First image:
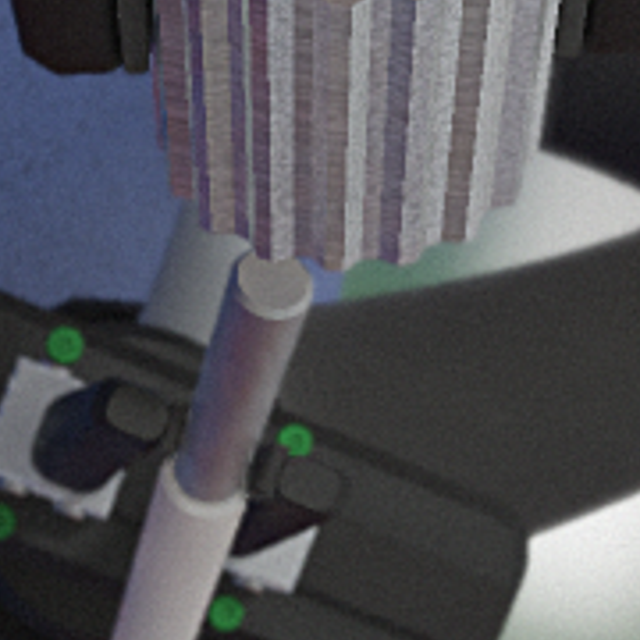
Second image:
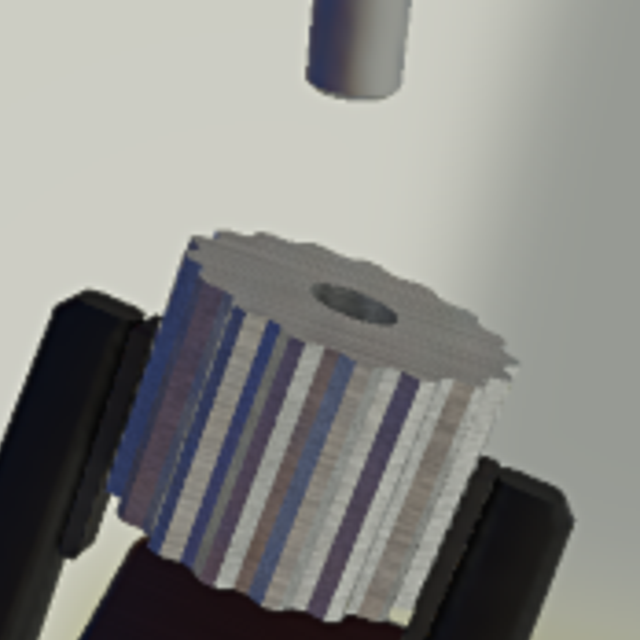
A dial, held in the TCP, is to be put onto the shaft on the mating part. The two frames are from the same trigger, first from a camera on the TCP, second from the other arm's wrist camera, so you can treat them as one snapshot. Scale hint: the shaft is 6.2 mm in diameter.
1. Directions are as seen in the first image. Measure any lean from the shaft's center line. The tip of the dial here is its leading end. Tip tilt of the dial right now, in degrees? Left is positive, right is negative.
-14.6°

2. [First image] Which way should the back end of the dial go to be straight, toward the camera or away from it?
Toward the camera, by 6.1°.

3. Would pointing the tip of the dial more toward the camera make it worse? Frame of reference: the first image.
Yes

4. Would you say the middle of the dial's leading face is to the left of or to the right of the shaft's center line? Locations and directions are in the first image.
right

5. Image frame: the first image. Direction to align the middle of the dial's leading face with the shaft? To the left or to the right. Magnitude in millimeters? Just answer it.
2 mm left

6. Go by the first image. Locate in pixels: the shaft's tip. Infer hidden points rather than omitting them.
(273, 278)

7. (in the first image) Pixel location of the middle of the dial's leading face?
(346, 137)

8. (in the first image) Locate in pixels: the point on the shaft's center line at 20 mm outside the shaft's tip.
(341, 73)

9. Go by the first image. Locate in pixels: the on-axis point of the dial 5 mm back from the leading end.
(348, 70)

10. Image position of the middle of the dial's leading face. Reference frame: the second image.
(353, 303)

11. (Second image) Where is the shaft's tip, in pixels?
(352, 88)

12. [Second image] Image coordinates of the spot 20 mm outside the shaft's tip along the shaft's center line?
(322, 369)

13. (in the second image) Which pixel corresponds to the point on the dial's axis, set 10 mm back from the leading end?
(304, 433)

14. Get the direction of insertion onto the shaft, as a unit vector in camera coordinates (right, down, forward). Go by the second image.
[0.08, -0.86, -0.50]

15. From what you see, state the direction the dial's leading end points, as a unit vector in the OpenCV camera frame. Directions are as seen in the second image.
[0.33, -0.86, -0.39]

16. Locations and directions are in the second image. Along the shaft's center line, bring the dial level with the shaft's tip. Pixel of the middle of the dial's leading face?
(377, 92)

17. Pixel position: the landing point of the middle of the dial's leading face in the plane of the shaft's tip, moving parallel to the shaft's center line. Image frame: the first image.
(295, 281)
